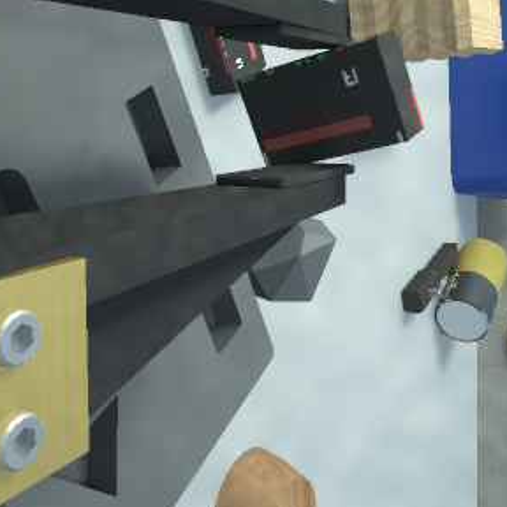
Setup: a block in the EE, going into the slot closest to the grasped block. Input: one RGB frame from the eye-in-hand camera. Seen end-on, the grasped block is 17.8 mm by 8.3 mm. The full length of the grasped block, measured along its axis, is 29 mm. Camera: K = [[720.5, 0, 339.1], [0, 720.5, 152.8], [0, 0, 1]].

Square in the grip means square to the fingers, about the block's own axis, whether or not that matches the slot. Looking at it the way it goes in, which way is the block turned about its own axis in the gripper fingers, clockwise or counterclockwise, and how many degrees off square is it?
14.9° counterclockwise
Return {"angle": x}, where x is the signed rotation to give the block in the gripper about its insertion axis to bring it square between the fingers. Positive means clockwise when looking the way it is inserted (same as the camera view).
{"angle": 14.9}
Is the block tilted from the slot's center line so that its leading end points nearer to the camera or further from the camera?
Further
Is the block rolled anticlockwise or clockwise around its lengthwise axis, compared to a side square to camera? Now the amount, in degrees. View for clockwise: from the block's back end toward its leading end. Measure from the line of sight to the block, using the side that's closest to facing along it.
Anticlockwise, 7.2 degrees
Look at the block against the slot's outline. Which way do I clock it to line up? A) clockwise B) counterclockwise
B
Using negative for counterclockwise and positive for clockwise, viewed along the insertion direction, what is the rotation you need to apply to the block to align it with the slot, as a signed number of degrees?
-9.0°
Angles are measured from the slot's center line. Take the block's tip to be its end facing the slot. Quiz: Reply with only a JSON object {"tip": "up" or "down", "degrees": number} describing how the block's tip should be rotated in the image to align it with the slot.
{"tip": "up", "degrees": 8.2}
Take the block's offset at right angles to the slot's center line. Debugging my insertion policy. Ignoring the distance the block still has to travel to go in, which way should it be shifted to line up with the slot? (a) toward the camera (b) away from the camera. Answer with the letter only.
a
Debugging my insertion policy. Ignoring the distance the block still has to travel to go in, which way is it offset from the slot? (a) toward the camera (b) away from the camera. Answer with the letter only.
b
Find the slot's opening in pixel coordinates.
(154, 135)
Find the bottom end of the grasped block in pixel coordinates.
(263, 121)
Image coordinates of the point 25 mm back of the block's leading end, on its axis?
(380, 90)
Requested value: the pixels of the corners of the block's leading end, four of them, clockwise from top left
(235, 81), (259, 71), (289, 158), (267, 172)
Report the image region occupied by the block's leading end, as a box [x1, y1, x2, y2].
[235, 71, 289, 172]
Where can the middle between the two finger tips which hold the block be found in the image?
(326, 106)
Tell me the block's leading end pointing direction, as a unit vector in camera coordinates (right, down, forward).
[-0.85, 0.19, 0.50]
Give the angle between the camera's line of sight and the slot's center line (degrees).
49.5 degrees
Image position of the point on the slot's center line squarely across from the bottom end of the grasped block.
(259, 127)
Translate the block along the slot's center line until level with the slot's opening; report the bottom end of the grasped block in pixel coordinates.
(159, 129)
